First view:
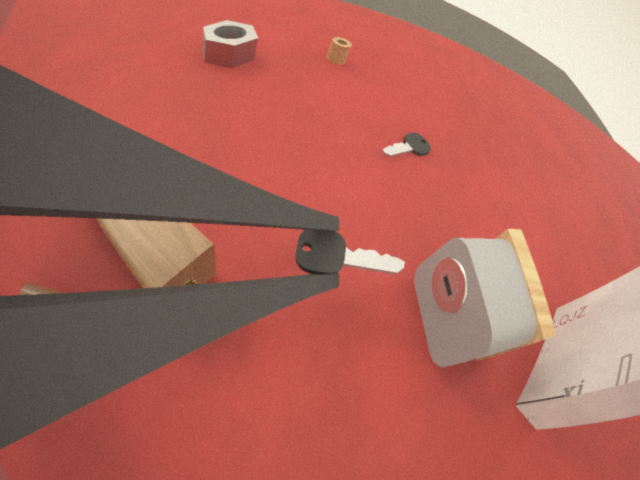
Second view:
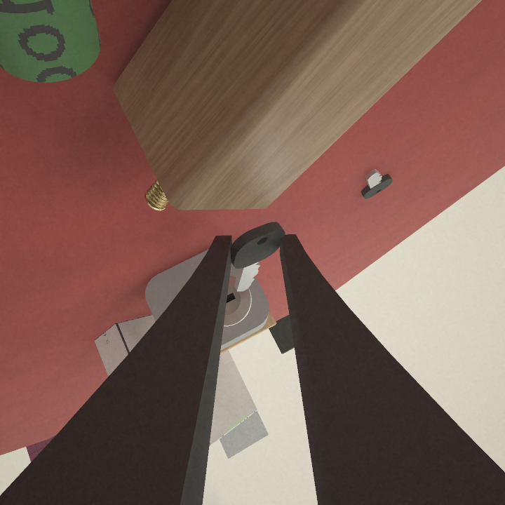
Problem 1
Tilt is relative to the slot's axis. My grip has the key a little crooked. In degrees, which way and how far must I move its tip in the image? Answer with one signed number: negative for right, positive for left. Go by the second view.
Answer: -9.8°

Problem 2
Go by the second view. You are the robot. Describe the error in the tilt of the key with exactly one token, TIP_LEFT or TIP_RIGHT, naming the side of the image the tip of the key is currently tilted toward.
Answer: TIP_LEFT

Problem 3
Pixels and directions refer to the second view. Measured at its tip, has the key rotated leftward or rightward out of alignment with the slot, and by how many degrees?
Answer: Leftward, 9.8°

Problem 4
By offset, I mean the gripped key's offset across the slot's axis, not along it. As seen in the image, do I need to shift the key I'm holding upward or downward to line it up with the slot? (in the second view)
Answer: downward

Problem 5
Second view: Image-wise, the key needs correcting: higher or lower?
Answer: Lower

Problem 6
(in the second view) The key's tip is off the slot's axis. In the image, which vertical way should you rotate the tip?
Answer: Up

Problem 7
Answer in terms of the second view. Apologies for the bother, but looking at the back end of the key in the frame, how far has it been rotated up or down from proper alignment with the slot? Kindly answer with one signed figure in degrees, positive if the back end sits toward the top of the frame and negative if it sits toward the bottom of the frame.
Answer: +14.7°

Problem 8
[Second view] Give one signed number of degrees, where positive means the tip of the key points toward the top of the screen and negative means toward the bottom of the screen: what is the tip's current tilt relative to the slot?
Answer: -14.7

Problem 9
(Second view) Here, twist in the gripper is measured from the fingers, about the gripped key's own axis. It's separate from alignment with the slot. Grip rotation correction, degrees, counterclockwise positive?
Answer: -29.2°

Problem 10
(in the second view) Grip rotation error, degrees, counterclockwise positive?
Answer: +29.2°

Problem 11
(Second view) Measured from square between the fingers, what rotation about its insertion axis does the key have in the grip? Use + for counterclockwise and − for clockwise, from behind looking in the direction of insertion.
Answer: 29.2°

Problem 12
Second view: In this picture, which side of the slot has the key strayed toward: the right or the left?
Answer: It has strayed toward the right.
